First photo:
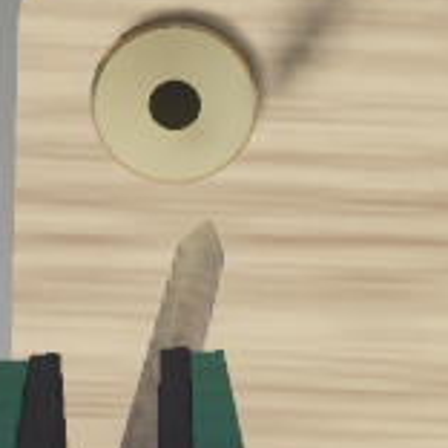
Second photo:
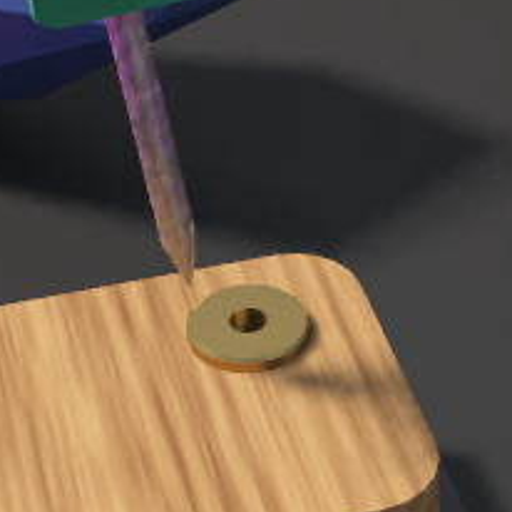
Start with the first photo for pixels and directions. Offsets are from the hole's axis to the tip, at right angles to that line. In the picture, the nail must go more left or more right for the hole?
More left

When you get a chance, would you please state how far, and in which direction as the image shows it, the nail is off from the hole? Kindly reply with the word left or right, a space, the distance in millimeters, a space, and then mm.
right 2 mm

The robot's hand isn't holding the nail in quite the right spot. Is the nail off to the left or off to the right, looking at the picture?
It's off to the right.

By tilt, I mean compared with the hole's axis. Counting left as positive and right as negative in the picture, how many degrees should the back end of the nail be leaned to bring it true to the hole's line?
-8°

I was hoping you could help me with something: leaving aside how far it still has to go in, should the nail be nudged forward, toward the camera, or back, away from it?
forward

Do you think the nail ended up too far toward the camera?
No

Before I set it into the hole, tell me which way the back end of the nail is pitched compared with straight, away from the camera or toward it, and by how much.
Away from the camera by 6°

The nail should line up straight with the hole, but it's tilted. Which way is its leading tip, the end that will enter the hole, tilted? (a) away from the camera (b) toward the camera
b
